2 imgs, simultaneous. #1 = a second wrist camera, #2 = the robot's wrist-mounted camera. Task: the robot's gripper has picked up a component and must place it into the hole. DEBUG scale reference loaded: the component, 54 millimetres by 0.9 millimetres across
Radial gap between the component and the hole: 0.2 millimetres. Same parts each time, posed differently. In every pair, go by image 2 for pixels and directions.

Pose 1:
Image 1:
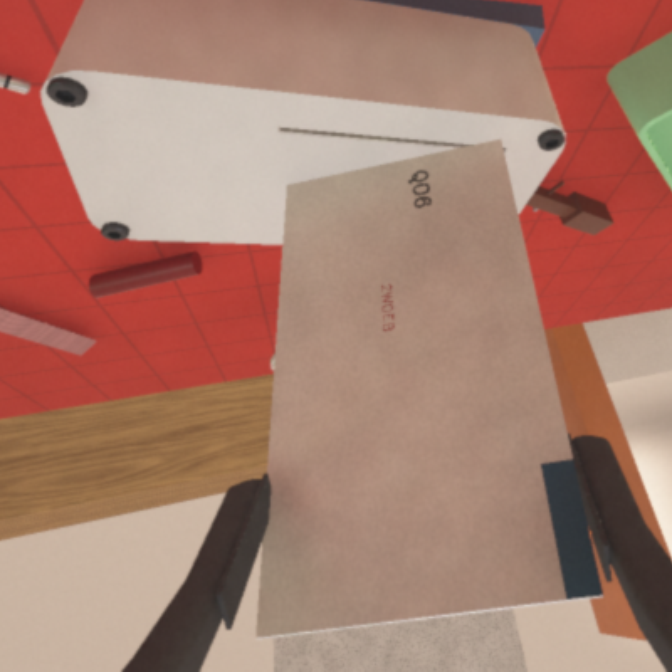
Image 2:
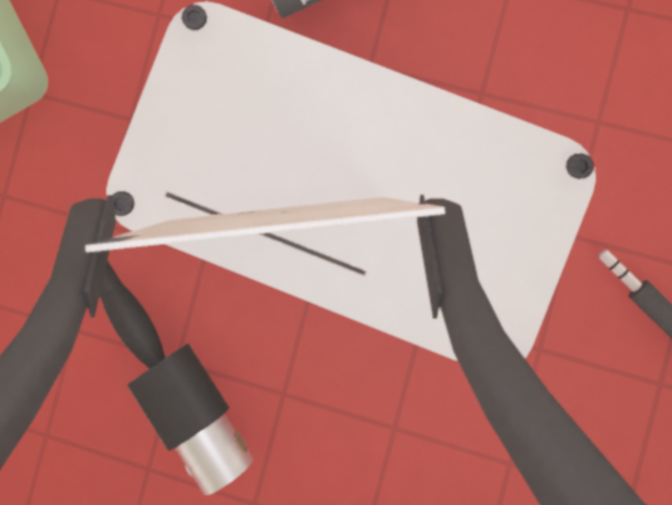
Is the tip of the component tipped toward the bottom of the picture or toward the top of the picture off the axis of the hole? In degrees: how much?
2° down
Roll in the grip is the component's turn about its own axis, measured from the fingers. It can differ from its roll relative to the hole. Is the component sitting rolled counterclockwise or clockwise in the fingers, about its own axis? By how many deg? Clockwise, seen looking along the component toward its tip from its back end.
6° counterclockwise
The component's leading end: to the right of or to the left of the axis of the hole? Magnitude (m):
0.0029 m right
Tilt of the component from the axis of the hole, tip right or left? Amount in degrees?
1° left
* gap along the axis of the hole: 0.0014 m

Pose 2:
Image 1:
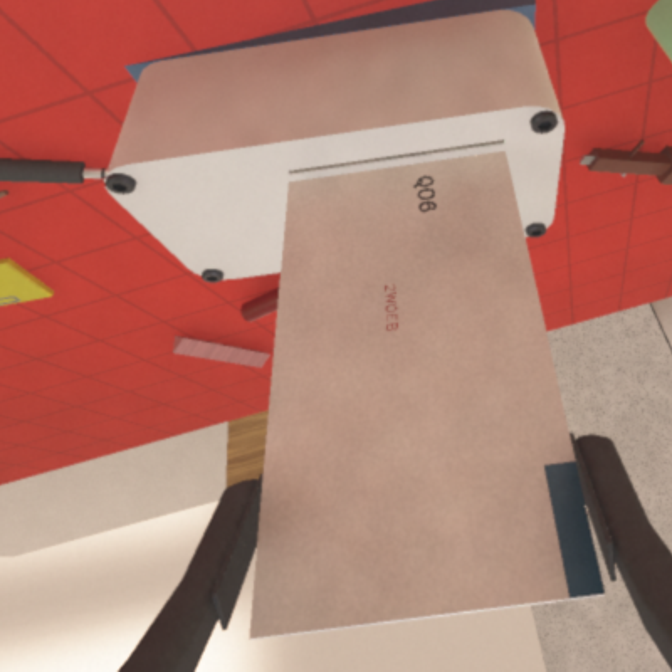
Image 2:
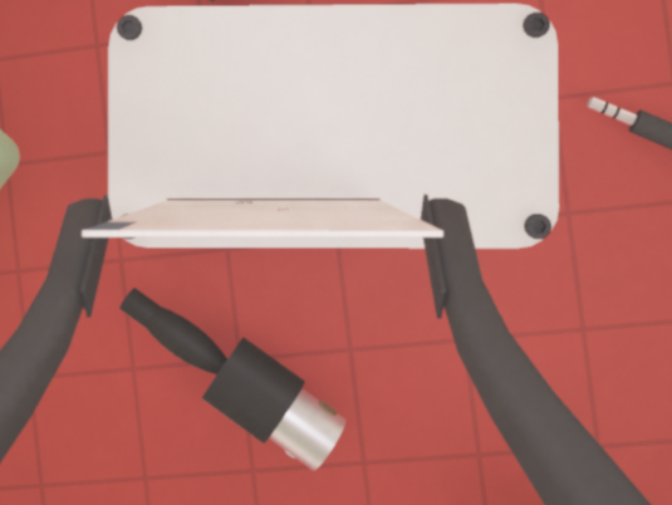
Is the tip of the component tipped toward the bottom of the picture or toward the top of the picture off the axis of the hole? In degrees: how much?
0°
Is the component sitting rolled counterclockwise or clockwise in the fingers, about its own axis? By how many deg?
0°
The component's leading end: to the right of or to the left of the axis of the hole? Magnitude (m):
0.0000 m
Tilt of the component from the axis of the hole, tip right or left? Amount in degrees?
0°
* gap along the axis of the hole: 0.0029 m
